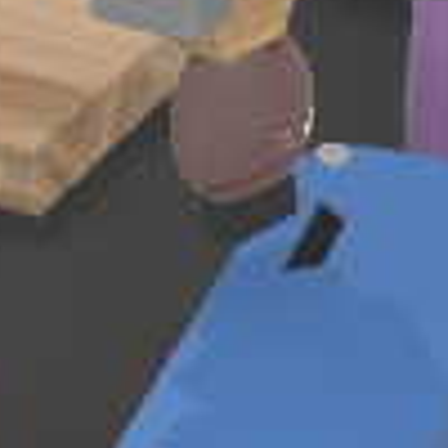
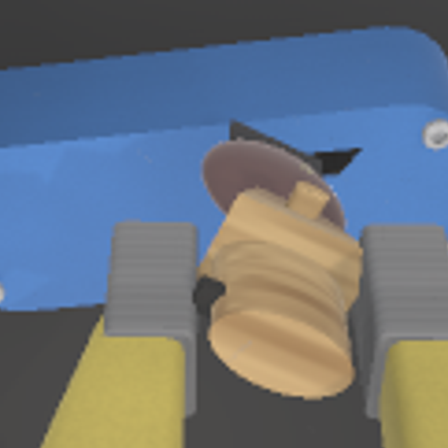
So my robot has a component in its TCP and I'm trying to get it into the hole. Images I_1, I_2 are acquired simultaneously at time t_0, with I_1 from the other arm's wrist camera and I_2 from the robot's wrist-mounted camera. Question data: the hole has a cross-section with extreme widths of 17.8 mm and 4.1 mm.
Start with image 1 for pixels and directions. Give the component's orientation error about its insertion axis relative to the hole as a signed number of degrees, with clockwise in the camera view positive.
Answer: 33°

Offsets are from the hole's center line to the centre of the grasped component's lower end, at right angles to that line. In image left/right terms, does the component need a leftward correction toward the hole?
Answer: No

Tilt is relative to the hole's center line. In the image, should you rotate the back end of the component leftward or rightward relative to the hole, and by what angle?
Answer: Rightward, 10°

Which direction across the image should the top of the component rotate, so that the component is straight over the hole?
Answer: Right

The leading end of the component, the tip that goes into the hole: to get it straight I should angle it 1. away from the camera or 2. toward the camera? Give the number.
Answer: 1

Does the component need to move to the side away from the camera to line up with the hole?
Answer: Yes
